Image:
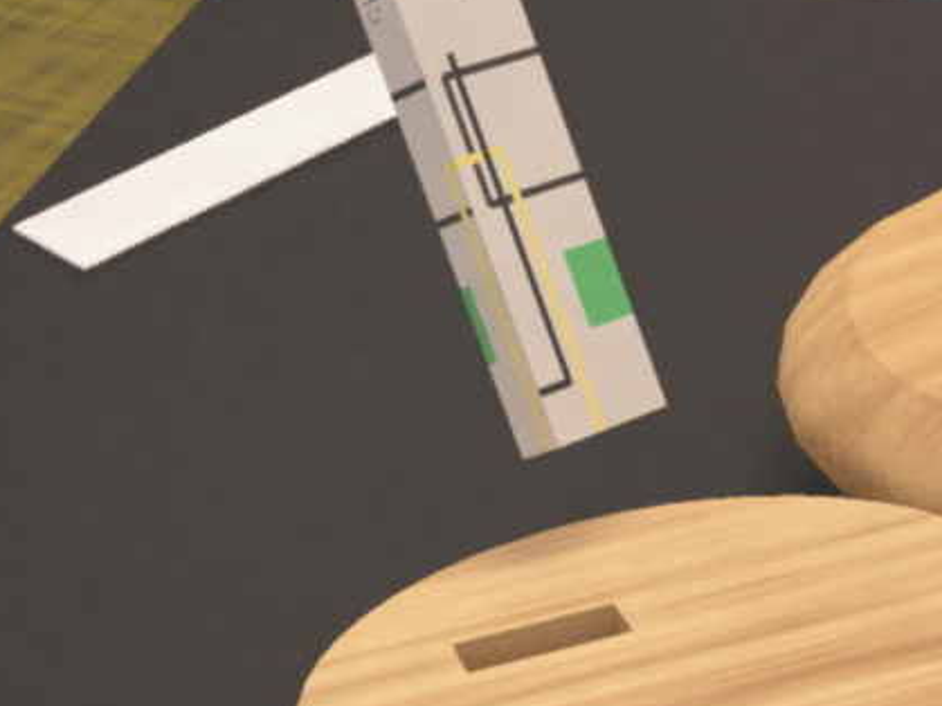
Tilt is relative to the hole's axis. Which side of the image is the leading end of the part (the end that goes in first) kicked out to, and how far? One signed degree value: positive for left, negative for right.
-10°
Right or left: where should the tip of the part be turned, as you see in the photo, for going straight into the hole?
left
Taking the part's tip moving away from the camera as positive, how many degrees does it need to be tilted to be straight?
19°
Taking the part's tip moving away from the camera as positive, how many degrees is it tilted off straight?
-19°
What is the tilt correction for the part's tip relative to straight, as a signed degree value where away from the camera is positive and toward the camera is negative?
+19°
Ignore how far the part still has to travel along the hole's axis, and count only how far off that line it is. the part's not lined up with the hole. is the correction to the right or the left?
to the left
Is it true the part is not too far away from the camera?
No
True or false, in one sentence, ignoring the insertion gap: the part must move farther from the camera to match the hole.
False, it must not move farther from the camera.
